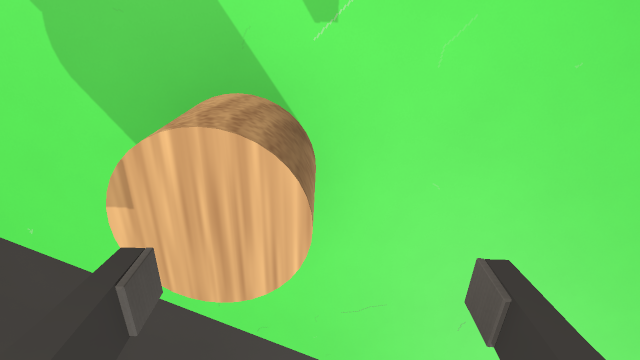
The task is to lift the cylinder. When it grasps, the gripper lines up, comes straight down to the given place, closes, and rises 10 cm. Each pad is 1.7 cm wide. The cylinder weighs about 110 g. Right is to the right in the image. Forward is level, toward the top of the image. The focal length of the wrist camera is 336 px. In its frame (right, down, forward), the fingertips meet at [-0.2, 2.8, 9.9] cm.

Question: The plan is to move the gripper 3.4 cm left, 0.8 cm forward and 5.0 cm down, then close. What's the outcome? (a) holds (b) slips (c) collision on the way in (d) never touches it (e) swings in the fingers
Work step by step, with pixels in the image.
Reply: Open fingertips: [128, 176] and [345, 183]
Their height above the table: 1.9 cm
Way in: clear.
The fingers overlap it by 3.3 cm from their tips.
Width at the pads: 6.7 cm
Once gripped, the pads press on it head-on.
Weight: about 110 g
Center of mass: [230, 190], 0.2 cm horizontally from the middle of where it's gripped
The pads can hold that.
Answer: a

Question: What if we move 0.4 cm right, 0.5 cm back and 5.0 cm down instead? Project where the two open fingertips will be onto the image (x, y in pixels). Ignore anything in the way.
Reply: [222, 202] and [431, 209]

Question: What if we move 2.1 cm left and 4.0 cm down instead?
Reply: [151, 203] and [377, 210]

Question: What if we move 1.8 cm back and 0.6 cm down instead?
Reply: [178, 301] and [452, 309]

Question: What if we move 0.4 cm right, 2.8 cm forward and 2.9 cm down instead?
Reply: [191, 145] and [462, 154]

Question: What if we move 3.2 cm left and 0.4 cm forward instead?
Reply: [45, 258] and [361, 268]

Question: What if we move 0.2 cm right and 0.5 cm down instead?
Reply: [174, 258] and [469, 267]
